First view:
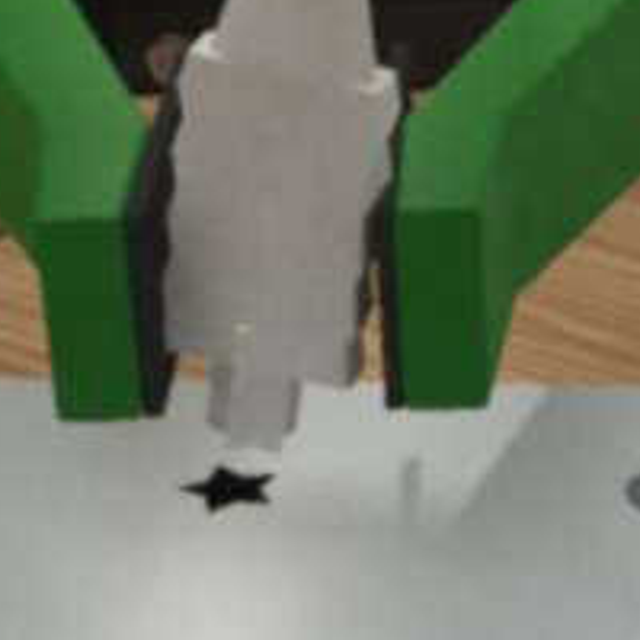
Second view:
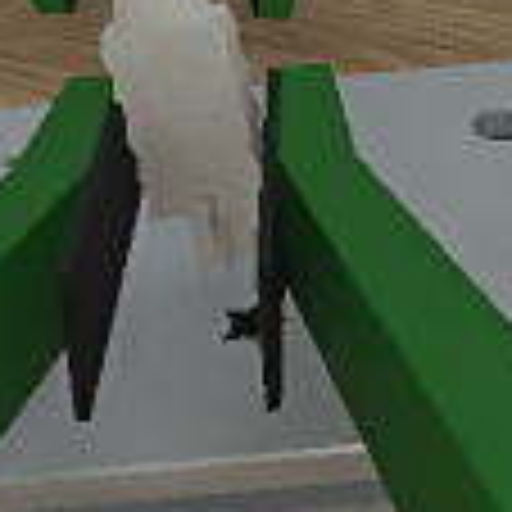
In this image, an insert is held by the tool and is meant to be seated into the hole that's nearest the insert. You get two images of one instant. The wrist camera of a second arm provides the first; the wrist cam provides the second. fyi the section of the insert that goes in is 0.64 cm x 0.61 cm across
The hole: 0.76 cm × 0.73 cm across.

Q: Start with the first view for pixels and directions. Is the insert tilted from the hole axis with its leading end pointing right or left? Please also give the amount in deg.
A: left, 7.2 deg
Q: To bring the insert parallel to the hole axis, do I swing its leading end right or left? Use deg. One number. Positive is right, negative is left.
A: 7.2
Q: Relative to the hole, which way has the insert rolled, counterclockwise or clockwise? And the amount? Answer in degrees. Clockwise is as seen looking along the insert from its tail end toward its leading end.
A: clockwise, 12.2 deg
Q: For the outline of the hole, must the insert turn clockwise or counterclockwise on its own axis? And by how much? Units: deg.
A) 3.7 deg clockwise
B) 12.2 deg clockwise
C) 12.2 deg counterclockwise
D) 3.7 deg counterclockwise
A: C
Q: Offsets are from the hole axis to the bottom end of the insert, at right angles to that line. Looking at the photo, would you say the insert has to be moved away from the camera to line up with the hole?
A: Yes
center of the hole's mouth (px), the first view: [230, 488]
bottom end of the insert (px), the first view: [251, 435]
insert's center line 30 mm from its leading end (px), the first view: [296, 38]
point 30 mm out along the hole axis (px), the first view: [215, 102]
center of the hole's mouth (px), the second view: [252, 323]
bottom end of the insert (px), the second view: [229, 251]
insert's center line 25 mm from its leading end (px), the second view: [171, 48]
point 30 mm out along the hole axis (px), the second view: [219, 72]
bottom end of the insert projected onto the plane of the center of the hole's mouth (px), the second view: [236, 301]
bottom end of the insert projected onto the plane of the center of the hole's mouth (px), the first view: [254, 514]
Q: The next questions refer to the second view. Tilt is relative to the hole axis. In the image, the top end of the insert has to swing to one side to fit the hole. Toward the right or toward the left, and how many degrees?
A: Toward the right, 7.1°
